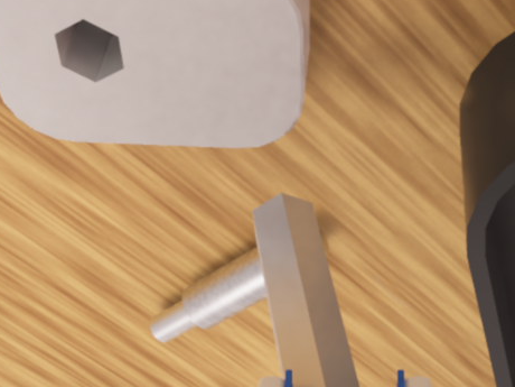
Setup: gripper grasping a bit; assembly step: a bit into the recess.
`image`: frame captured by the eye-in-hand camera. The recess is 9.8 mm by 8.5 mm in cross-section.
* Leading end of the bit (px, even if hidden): (282, 217)
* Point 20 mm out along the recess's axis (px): (55, 146)
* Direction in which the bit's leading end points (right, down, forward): [-0.18, -0.70, 0.69]
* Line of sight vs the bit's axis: 40°
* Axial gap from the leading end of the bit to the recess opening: 14.2 mm
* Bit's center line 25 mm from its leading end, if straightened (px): (266, 360)
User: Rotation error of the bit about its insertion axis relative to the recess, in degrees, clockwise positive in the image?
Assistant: -2
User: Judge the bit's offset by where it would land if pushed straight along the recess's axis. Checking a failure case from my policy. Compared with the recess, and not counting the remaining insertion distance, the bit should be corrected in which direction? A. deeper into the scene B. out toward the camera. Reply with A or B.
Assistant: B
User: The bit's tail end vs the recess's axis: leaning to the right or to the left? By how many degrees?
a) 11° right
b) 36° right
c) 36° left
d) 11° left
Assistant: a
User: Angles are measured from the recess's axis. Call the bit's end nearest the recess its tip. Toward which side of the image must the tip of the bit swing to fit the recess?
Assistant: Right
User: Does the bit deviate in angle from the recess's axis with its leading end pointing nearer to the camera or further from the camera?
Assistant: Further
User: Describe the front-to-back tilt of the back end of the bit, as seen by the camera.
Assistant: Leaning toward the camera
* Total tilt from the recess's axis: 13°
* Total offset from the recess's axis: 30.7 mm
